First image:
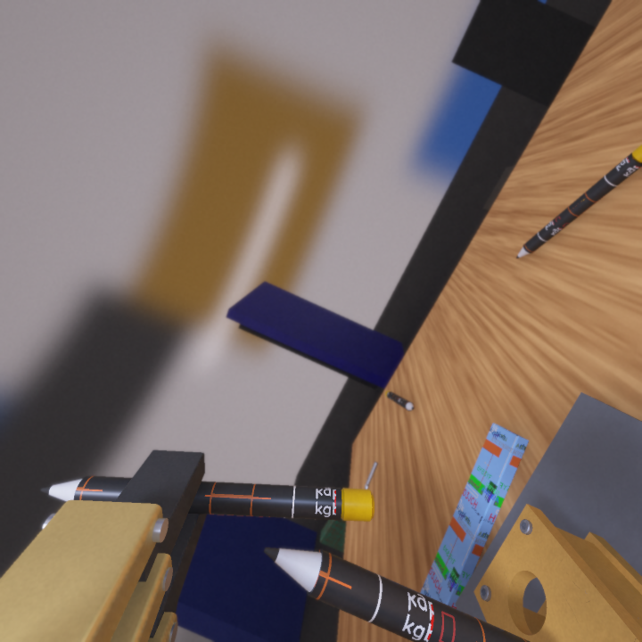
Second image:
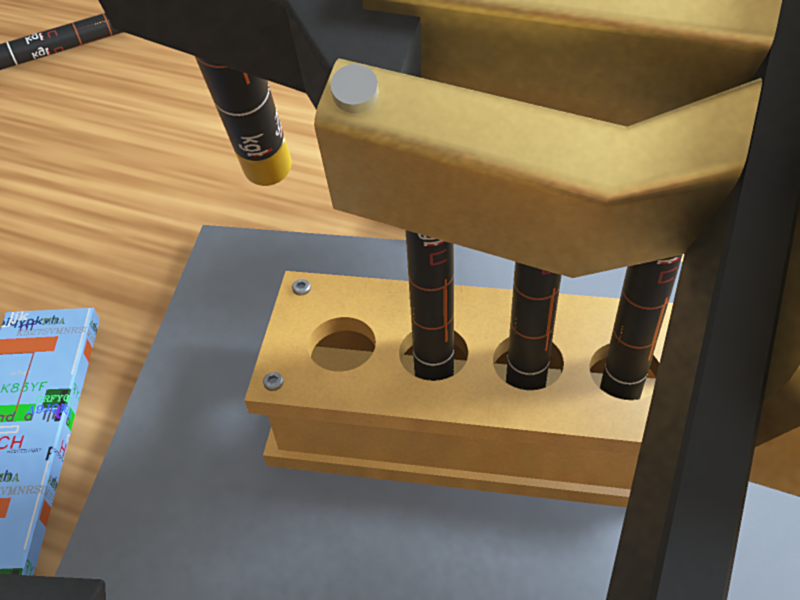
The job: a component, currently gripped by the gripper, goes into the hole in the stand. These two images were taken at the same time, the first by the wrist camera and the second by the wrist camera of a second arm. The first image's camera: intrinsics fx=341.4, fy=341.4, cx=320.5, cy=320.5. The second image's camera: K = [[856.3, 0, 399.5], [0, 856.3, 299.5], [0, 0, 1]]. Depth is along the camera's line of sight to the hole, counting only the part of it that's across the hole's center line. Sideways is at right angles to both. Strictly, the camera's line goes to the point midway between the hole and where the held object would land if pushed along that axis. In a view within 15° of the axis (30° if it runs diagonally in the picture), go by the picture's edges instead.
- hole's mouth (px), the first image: (526, 601)
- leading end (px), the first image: (372, 505)
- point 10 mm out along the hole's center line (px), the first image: (496, 588)
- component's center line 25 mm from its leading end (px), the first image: (297, 501)
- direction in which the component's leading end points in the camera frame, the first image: [1.00, 0.06, 0.03]
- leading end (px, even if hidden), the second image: (267, 166)
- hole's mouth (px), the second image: (341, 343)
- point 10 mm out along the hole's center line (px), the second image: (337, 317)
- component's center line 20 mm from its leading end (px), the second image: (247, 110)
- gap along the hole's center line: 52 mm
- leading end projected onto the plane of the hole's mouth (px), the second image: (304, 331)
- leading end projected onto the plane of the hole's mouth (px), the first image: (513, 568)
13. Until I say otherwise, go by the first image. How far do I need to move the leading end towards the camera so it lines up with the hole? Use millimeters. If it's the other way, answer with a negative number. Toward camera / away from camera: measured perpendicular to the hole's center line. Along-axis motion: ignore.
+7
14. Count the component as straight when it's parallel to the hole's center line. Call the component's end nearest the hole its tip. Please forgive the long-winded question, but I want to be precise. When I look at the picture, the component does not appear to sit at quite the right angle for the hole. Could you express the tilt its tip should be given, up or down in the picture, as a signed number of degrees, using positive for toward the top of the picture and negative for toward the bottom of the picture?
-19°
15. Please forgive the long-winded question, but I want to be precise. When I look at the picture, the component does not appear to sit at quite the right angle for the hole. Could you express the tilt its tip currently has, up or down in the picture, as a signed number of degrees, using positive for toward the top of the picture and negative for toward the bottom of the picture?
+19°
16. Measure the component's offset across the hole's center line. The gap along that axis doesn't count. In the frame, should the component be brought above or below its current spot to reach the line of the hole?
Below
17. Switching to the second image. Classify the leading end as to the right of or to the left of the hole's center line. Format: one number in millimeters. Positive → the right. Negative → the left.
-8
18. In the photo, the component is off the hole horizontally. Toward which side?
The left side
